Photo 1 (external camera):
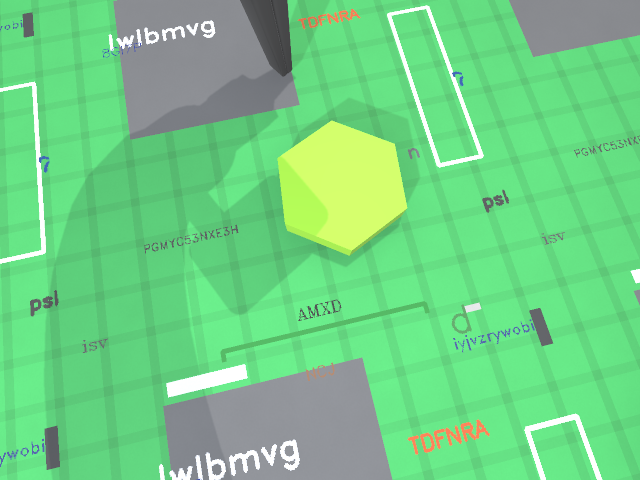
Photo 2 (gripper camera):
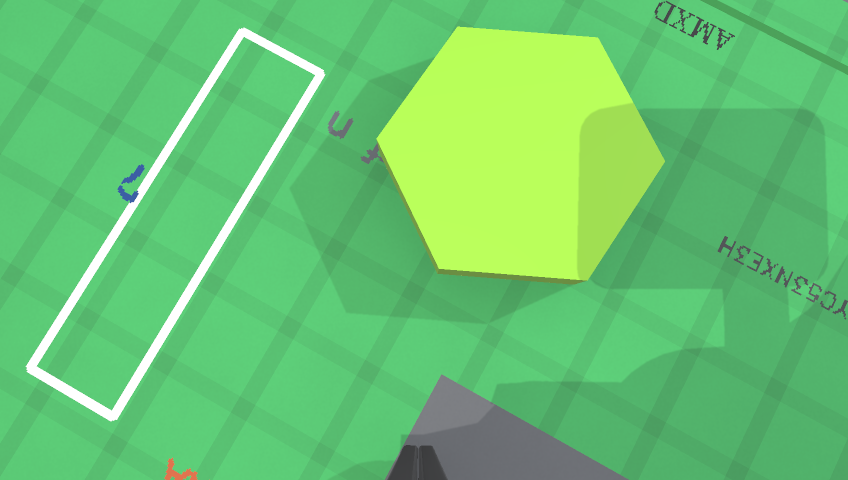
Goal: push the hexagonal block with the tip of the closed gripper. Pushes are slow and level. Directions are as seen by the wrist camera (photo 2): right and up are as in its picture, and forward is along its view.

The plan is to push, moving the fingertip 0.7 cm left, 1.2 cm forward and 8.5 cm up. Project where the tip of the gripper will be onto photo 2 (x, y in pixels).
[390, 137]

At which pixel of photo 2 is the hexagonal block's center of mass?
[516, 157]

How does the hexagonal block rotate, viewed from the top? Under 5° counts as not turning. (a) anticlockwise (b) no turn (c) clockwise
c

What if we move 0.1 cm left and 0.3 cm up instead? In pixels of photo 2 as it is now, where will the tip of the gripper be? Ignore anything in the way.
[414, 455]
